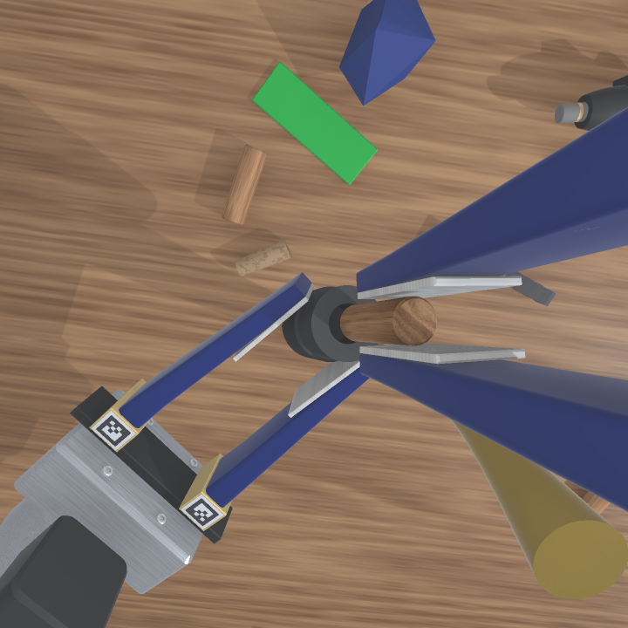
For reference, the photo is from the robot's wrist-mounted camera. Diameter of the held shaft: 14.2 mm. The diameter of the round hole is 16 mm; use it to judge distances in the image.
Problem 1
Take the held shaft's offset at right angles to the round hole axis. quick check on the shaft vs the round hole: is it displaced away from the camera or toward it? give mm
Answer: away from the camera, 2.5 mm
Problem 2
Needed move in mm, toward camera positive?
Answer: 2.5 mm
